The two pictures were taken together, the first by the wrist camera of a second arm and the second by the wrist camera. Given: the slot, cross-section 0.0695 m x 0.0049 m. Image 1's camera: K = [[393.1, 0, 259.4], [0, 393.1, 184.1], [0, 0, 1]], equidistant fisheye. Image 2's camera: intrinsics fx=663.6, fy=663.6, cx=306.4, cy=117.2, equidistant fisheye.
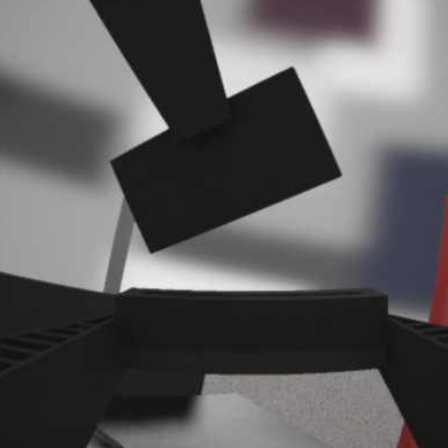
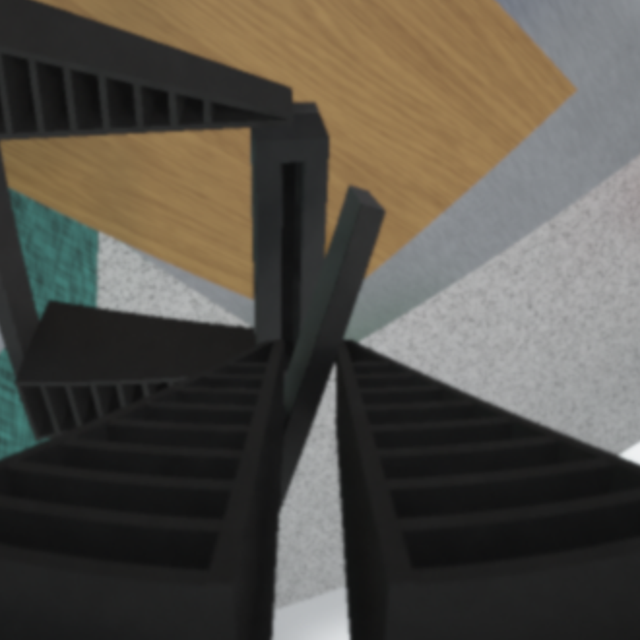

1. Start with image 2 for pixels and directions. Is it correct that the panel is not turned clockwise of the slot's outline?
No

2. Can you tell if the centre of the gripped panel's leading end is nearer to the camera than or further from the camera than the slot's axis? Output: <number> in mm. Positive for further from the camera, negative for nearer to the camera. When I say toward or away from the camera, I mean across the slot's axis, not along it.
-4

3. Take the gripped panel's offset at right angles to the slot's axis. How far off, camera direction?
4 mm too close to the camera.

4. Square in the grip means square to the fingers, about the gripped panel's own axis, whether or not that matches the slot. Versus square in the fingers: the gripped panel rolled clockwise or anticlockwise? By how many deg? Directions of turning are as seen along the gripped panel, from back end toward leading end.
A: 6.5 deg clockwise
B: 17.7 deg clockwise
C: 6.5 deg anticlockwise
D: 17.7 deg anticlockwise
B

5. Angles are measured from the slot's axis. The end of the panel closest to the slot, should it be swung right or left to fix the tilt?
It should be swung left.

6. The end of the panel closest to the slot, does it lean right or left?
It leans right.

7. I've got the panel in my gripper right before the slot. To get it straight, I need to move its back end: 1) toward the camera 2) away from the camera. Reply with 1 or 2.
2

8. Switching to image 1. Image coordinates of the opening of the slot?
(251, 294)

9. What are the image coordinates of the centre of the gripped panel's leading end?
(239, 218)

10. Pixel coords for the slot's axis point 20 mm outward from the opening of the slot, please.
(251, 230)

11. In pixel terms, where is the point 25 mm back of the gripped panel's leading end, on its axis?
(206, 145)

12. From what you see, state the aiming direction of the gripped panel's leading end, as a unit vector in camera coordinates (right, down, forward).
[0.41, 0.91, 0.04]

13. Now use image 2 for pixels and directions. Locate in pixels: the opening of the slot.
(291, 280)

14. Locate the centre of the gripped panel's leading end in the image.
(311, 329)

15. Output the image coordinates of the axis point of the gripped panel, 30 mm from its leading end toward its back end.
(312, 378)

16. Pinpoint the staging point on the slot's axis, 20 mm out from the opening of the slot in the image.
(301, 331)

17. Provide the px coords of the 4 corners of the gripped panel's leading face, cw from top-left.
(348, 184), (368, 190), (277, 456), (259, 451)

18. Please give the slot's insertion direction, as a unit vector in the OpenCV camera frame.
[-0.14, -0.40, 0.90]

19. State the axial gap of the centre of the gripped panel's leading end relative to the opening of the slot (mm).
24 mm

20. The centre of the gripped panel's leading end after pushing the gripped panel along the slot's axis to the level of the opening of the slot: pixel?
(298, 268)

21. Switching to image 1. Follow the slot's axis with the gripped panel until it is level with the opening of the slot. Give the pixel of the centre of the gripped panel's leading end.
(239, 293)
